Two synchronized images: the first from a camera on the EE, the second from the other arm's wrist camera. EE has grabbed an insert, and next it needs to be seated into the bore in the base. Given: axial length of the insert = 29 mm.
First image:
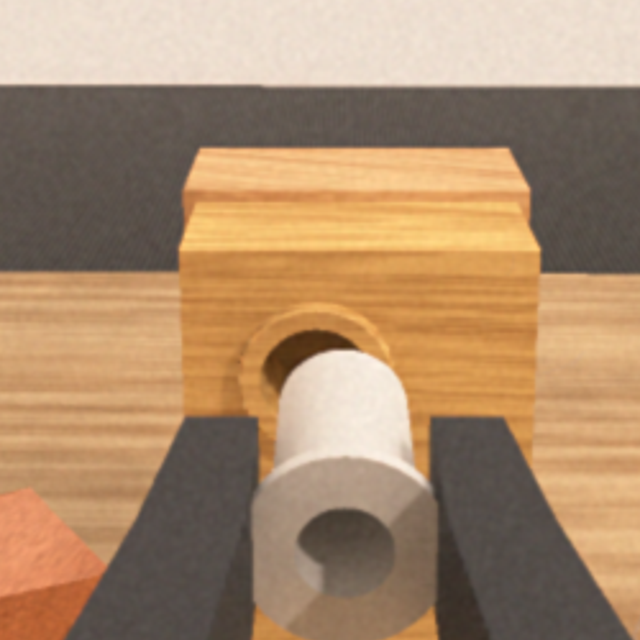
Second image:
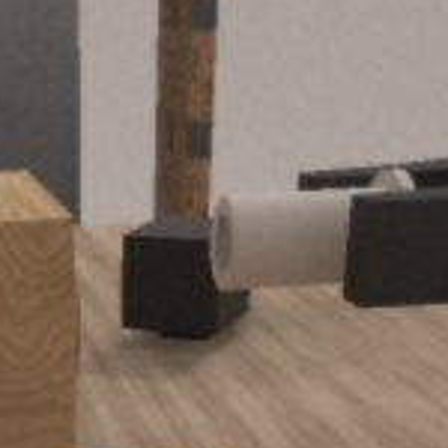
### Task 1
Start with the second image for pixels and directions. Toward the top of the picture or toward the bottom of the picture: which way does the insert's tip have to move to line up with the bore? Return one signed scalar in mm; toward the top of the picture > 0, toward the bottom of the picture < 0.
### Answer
-9.3
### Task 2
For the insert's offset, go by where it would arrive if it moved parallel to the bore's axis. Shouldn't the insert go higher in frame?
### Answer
No
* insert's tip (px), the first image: (343, 409)
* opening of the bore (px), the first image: (316, 382)
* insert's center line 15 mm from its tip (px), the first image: (343, 476)
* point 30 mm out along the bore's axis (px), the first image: (312, 494)
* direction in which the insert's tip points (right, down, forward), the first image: [0.00, -0.25, 0.97]
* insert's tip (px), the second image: (223, 243)
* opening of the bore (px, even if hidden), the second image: (69, 314)
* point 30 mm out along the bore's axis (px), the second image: (248, 301)
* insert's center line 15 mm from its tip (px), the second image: (311, 238)
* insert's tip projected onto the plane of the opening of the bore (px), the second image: (65, 254)
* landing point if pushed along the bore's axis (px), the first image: (341, 322)
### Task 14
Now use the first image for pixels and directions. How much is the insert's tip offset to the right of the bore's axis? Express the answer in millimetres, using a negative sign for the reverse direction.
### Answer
3.4
